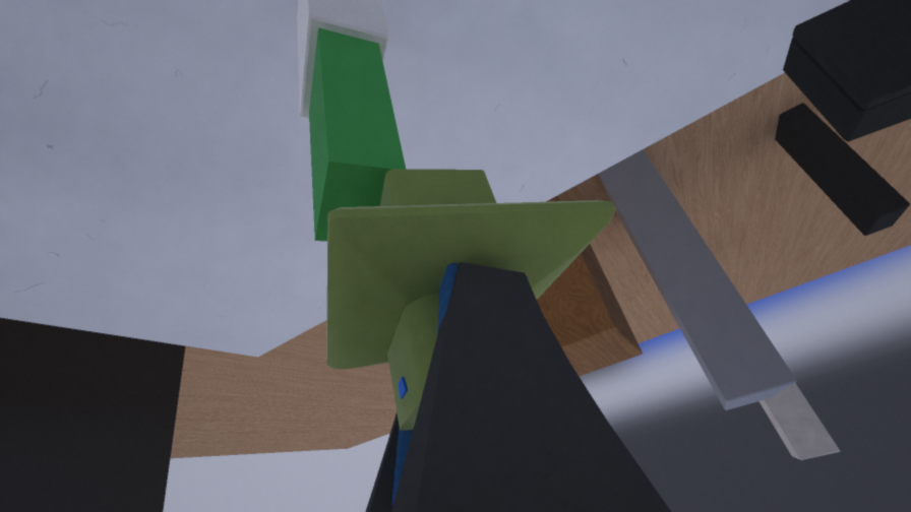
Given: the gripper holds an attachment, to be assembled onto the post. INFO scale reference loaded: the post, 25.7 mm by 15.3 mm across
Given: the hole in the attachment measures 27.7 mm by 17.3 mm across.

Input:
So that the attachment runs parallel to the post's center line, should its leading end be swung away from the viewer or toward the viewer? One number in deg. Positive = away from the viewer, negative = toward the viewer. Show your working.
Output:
If it were straight, the attachment would be seen about 53° from end-on
It's seen about 54° from end-on
Its back end leans 54 - 53 = 1° away from the viewer, so its leading end points toward the viewer
Answer: 1
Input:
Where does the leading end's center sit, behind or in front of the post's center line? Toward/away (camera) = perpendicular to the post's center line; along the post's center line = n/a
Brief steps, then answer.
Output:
Leading end at (423, 217), post at (357, 208)
Gap along the axis ≈ 2.4 mm
Pushed straight on, it lands at (421, 209)
Its miss has a component of 10.4 px away from the viewer
Scale that way ≈ 2.81 px/mm
Offset = 10.4 / 2.81 = 3.7 mm
Answer: behind
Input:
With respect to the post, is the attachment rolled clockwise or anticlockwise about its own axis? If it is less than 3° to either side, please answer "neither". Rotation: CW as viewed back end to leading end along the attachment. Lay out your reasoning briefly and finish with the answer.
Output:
Across its leading end, its midline runs from (377, 218) to (465, 215)
Matched to the post, that would run from (378, 215) to (463, 218)
So it's rolled about 7° anticlockwise
Answer: anticlockwise
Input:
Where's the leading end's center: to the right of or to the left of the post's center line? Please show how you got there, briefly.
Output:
Leading end at (423, 217), post at (357, 208)
Gap along the axis ≈ 2.4 mm
Pushed straight on, it lands at (421, 209)
Its miss has a component of 62.8 px to the right
Scale that way ≈ 4.45 px/mm
Offset = 62.8 / 4.45 = 14.1 mm
Answer: right
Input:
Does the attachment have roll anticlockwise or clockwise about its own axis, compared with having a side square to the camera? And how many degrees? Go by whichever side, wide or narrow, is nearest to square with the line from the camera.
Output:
21° clockwise
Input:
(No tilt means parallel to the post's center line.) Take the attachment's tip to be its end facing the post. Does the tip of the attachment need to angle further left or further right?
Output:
Further right
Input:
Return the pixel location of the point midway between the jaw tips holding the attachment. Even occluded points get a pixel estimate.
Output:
(452, 331)
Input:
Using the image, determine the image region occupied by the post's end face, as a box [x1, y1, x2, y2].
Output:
[314, 161, 406, 243]
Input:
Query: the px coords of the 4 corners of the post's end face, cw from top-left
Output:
(328, 161), (406, 170), (378, 243), (314, 240)
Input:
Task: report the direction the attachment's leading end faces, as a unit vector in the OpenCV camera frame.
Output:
[-0.25, -0.84, 0.49]
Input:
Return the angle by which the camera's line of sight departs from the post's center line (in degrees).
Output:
50
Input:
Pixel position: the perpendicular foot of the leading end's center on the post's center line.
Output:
(358, 216)
